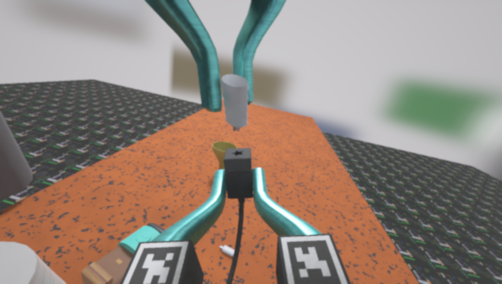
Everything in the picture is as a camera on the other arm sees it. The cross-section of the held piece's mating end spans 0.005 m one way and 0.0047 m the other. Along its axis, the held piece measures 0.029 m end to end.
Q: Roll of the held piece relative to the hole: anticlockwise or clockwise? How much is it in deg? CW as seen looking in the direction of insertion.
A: Can't tell exactly from this view: somewhere between 38° clockwise and 8° anticlockwise. I'd look again from closer, or from another side.
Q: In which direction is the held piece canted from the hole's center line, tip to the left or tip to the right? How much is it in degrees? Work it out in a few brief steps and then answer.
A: Tip at (236, 128)
20 mm back along its center line: (235, 97)
If it were straight, that would be at (233, 86)
The difference has a component of 0.9 px to the right
At about 2.33 px/mm, that's 0.9 / 2.33 = 0.4 mm
Its back end leans asin(0.4 / 20) = 1° that way, so its tip points to the left
Answer: Left, 1°
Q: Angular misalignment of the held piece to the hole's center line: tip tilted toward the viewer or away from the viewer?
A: Away
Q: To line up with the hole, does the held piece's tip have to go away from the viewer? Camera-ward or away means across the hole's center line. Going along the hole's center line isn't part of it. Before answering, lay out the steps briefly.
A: Tip at (236, 128), hole at (237, 153)
Gap along the axis ≈ 11.7 mm
Pushed straight in, it lands at (238, 149)
Its miss has a component of 3.2 px away from the viewer
Scale that way ≈ 0.83 px/mm
Offset = 3.2 / 0.83 = 3.9 mm
Answer: No
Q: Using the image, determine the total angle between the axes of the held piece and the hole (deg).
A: 34°
